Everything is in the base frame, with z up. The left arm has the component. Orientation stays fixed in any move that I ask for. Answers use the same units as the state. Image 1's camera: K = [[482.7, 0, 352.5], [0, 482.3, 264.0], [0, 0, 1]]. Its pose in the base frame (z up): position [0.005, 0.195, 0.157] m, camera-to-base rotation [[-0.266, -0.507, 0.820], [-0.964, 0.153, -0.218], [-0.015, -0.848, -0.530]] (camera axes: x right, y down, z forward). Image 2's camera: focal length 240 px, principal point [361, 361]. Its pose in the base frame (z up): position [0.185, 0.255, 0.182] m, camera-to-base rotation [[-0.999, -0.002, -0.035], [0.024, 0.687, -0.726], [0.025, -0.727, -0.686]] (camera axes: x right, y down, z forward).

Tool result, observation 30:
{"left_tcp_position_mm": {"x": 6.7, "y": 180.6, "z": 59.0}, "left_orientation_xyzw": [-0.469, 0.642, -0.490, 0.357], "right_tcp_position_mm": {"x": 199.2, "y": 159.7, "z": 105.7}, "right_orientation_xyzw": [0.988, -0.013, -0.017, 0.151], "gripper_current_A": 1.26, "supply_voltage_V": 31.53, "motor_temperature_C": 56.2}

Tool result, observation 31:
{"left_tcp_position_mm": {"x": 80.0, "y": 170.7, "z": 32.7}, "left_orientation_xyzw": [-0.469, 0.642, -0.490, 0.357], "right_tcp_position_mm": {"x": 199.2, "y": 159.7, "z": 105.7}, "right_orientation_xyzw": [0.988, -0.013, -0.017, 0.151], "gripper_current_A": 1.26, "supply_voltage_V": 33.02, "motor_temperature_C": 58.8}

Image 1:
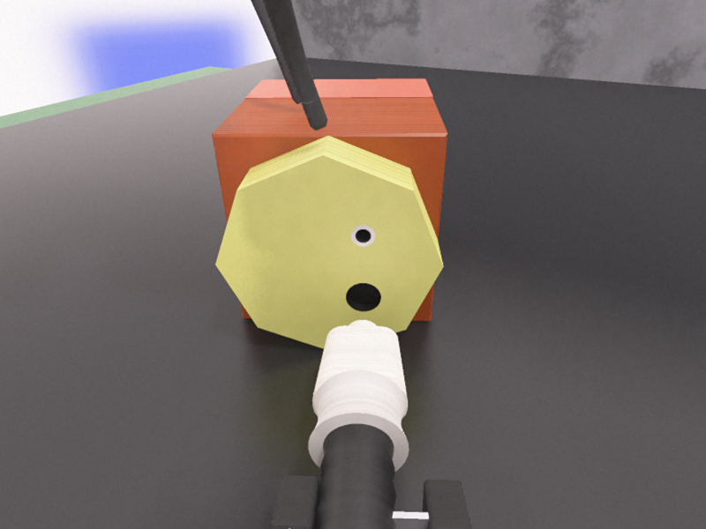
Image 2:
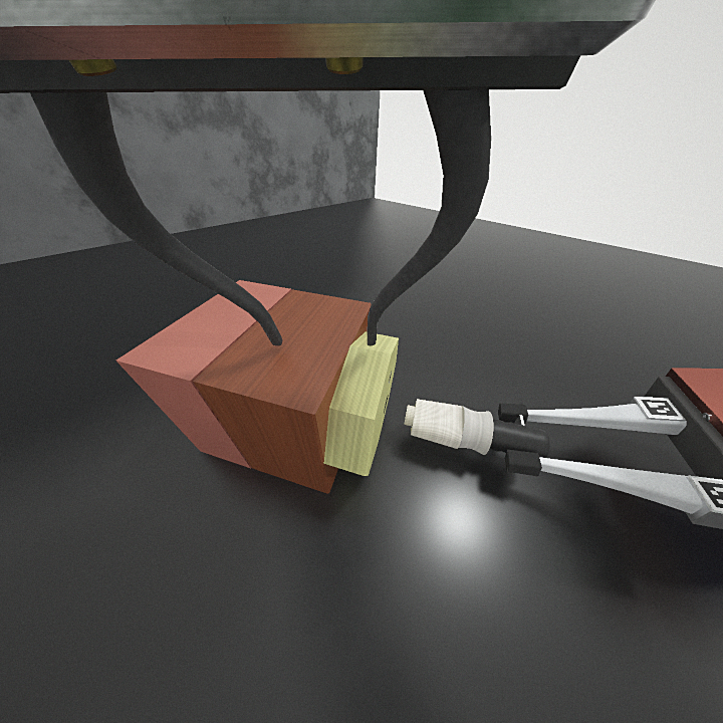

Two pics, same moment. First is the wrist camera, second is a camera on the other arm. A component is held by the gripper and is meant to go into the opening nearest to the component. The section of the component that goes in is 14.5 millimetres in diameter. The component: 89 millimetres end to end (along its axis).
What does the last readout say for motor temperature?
58.8 C

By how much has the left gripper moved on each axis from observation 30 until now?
{"x": 73.3, "y": -9.9, "z": -26.3}

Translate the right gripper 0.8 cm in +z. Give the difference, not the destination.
{"x": 0.0, "y": 0.0, "z": 8.0}
